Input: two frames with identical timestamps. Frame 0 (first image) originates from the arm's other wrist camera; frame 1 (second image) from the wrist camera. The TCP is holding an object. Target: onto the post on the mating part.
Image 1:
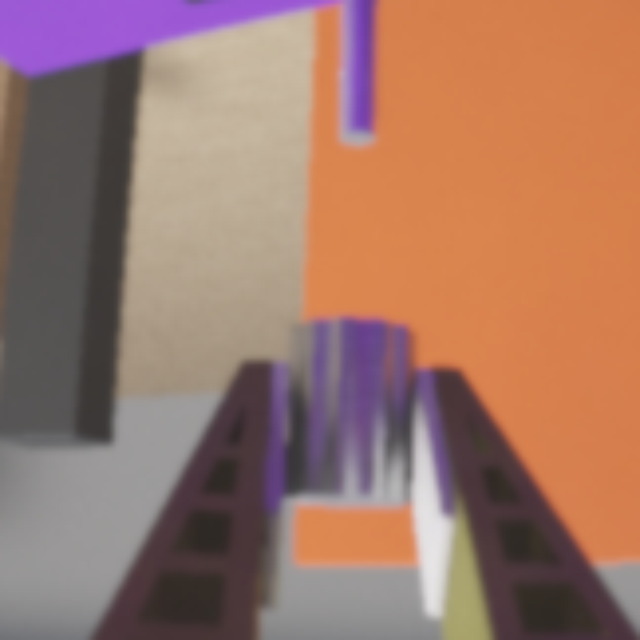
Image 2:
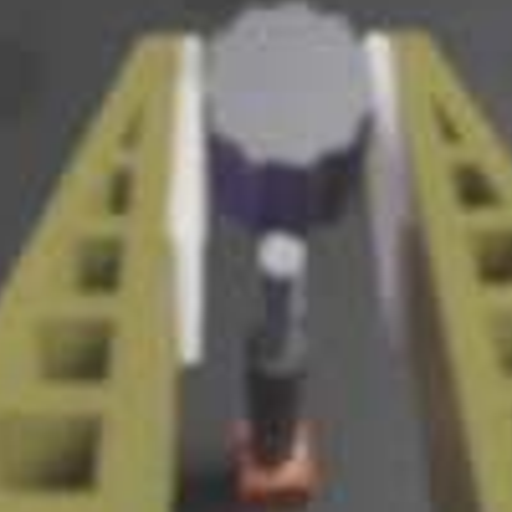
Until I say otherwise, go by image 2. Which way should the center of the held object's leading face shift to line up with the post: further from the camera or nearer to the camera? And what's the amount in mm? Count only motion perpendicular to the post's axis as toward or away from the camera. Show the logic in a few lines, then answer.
Image 2: leading end at [284, 166], post at [281, 254]
Image 1: leading end at [352, 331], post at [357, 138]
Let g be the gap along the axis, d the offset away from image 2's camera, and s the offset to the right in image 2
s ≈ -0.1 mm
In image 2 it looks 9.5 mm out along the axis: 0.31 g + 0.95 d = 9.5
In image 1 it looks 25.7 mm out along the axis: 0.93 g + 0.37 d - 0.04 s = 25.7
Solving: g = 27.2 mm, d = 1.1 mm
Final answer: nearer, 1.1 mm
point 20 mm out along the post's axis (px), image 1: [353, 277]
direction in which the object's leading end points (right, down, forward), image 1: [0.04, -0.95, 0.31]
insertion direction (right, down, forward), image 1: [0.04, -0.95, 0.31]
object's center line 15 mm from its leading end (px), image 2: [286, 113]
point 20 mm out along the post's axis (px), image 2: [284, 199]
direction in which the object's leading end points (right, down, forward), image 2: [0.02, 0.53, 0.85]
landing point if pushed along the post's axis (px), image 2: [281, 245]
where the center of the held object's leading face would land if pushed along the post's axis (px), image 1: [357, 141]
